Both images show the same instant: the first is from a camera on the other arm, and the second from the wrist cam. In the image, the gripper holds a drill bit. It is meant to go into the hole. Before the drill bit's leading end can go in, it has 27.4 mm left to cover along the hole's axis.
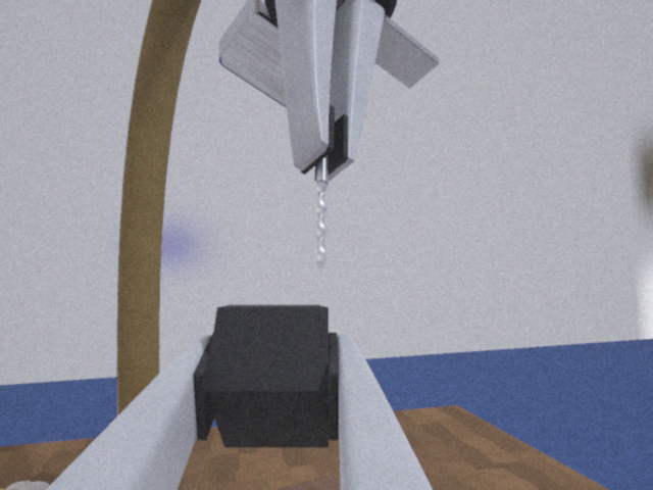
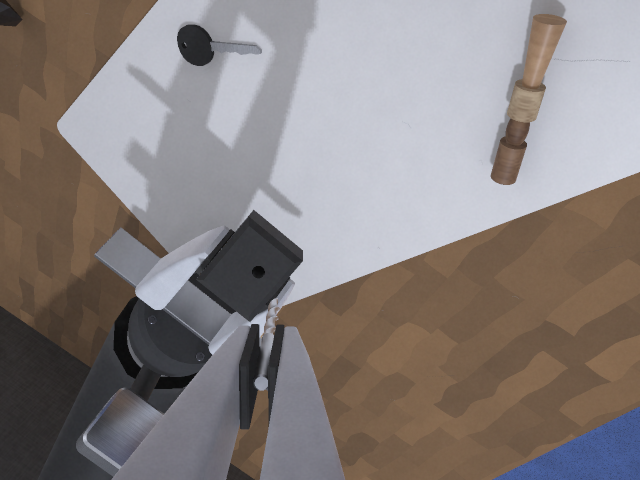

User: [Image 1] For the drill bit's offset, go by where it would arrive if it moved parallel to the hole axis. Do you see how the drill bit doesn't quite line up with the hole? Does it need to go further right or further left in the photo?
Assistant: It needs to go further left.
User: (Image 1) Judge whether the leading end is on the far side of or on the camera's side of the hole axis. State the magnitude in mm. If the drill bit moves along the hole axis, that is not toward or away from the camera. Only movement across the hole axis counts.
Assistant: far side, 1 mm
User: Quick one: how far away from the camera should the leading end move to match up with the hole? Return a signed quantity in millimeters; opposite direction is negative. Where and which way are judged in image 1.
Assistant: -1
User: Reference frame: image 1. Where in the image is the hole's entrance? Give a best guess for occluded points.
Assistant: (288, 338)
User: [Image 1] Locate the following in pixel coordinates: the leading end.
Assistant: (321, 264)
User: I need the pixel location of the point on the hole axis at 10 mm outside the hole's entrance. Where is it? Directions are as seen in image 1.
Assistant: (290, 308)
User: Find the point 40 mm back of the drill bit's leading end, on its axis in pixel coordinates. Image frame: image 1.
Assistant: (322, 177)
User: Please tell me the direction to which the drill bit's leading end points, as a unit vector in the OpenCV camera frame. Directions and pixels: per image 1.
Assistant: [0.00, 0.76, -0.65]
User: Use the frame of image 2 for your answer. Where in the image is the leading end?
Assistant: (274, 303)
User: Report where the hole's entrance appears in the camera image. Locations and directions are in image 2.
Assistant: (258, 272)
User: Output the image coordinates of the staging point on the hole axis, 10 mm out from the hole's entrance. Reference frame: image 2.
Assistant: (256, 278)
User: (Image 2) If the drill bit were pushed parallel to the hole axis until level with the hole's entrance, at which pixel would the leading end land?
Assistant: (278, 283)
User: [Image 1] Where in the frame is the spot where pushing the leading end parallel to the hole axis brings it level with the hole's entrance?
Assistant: (321, 341)
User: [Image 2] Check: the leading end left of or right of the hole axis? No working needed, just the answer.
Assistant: right
